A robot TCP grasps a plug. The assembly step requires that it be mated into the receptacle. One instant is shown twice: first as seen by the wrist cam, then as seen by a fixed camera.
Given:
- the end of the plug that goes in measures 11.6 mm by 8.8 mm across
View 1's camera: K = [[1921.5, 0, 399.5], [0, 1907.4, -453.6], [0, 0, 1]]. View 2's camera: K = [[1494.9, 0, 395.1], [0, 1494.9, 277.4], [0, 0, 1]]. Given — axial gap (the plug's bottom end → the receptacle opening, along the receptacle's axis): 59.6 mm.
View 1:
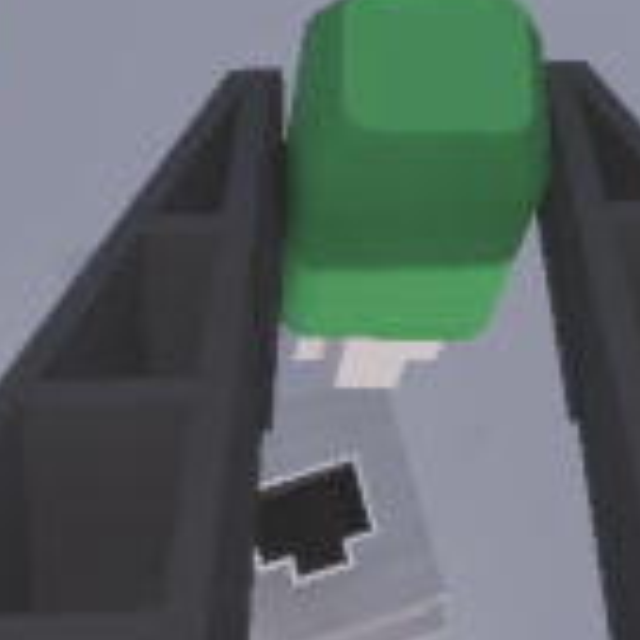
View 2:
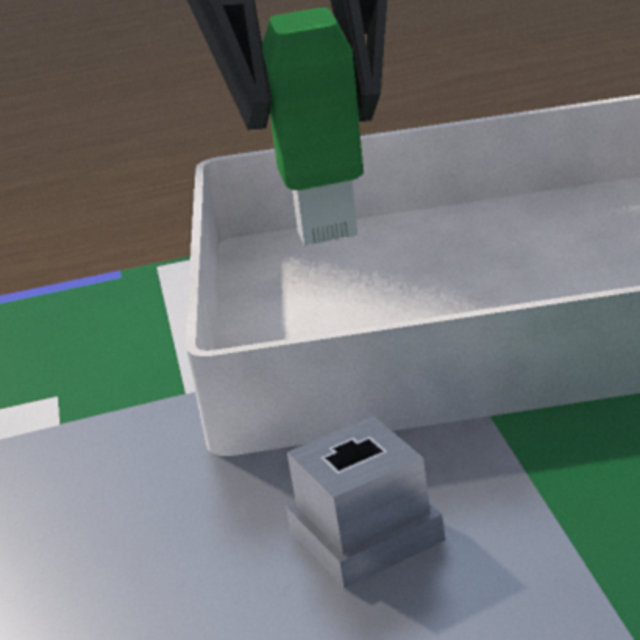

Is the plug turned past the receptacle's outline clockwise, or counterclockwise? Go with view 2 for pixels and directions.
clockwise
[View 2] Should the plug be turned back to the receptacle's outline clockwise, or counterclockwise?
counterclockwise
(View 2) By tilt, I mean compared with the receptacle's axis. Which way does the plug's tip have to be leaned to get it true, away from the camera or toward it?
Toward
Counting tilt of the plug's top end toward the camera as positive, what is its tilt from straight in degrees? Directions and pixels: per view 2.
5°
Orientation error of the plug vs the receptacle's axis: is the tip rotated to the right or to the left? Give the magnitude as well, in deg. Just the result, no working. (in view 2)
2° left
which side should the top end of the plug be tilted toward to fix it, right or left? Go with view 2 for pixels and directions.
left
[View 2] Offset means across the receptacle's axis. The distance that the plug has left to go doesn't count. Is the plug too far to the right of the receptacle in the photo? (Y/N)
Y
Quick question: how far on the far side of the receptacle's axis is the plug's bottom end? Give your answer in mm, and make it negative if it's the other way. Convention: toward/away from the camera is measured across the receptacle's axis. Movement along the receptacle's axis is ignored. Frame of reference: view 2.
-4.6
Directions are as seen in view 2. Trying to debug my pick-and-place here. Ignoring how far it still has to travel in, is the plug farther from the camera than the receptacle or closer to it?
Closer
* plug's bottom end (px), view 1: [363, 320]
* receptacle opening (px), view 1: [308, 512]
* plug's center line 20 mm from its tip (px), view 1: [389, 227]
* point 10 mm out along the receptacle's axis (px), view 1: [317, 494]
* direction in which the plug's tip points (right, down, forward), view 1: [-0.11, 0.66, 0.75]
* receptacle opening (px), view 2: [354, 454]
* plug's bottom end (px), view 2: [327, 233]
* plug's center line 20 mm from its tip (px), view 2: [317, 150]
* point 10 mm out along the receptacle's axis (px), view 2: [348, 418]
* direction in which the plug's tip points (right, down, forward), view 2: [0.08, 0.84, 0.53]
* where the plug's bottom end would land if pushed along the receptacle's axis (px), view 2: [363, 464]
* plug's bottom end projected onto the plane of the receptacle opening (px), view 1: [298, 463]
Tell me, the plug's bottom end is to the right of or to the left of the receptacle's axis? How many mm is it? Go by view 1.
1.2 mm left
